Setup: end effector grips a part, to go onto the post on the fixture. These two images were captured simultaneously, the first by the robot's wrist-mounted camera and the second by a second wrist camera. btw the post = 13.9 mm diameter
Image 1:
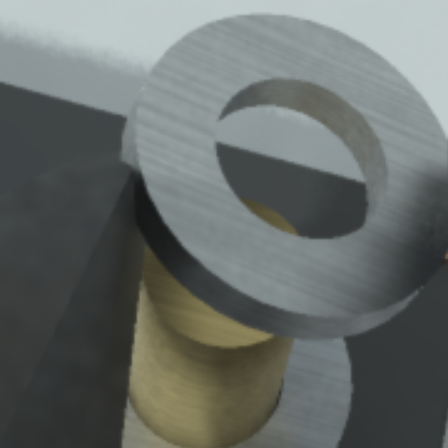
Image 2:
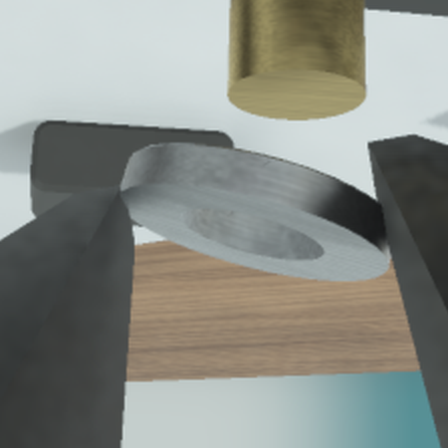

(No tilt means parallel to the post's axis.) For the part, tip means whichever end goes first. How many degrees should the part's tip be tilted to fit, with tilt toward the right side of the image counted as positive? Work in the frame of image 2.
-13°
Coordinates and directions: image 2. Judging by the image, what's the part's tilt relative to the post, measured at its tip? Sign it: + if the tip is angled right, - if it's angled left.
13°
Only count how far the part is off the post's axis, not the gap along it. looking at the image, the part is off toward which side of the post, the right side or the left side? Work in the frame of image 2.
the left side
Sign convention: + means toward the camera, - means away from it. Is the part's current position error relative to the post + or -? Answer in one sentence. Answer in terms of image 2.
The error is -.
